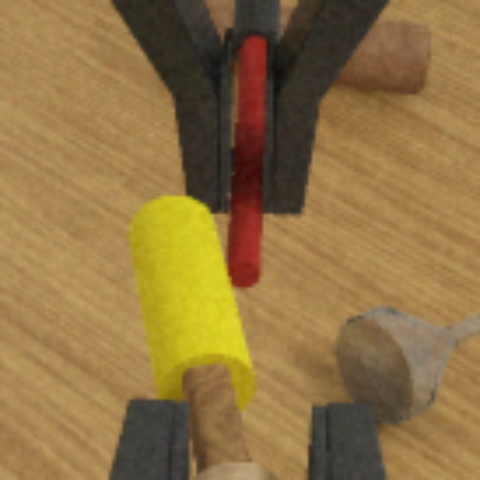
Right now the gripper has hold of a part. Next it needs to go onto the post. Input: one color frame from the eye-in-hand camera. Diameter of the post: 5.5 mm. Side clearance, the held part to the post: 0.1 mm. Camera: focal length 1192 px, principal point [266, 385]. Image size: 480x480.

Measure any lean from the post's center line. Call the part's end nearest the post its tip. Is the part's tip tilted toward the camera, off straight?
No.
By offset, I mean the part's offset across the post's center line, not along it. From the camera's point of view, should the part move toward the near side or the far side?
Toward the far side.
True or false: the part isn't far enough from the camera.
True
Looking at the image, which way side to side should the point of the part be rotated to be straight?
Right
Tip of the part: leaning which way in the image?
Left
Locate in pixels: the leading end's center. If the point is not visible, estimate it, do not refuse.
[171, 230]
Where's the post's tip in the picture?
[242, 275]
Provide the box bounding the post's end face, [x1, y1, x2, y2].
[225, 261, 260, 288]
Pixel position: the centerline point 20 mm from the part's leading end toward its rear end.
[191, 320]
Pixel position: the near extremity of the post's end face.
[244, 261]
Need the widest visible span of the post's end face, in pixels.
35
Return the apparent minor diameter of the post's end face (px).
27
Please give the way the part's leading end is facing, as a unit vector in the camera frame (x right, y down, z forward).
[-0.19, -0.68, 0.71]
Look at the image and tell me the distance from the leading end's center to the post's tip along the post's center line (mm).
7
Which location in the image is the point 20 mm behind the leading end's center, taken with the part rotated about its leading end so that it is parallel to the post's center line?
[159, 326]
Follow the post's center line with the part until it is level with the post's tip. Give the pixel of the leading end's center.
[175, 200]
